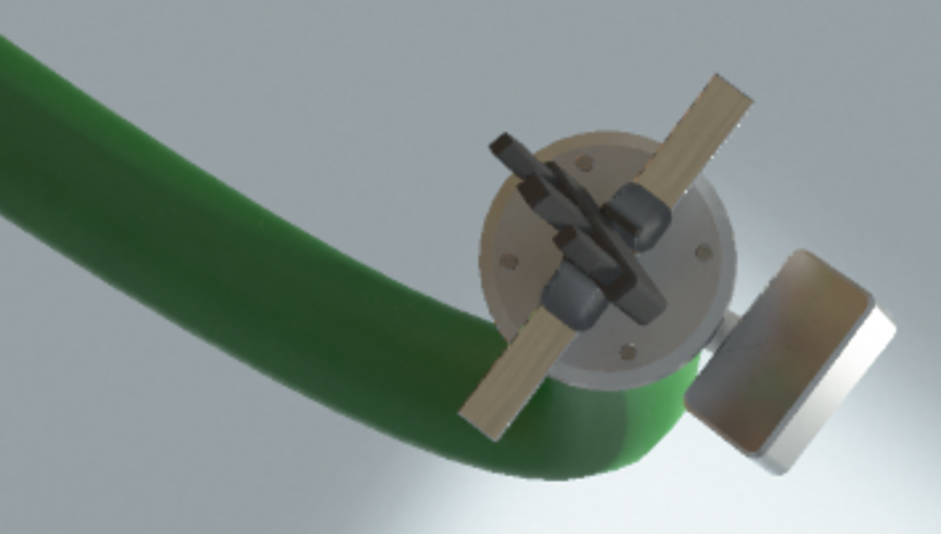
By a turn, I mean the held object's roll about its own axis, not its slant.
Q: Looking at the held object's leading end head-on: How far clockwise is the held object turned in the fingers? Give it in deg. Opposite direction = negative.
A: 15.7
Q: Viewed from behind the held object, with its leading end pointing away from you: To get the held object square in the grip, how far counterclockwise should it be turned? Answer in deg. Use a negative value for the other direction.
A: -15.7
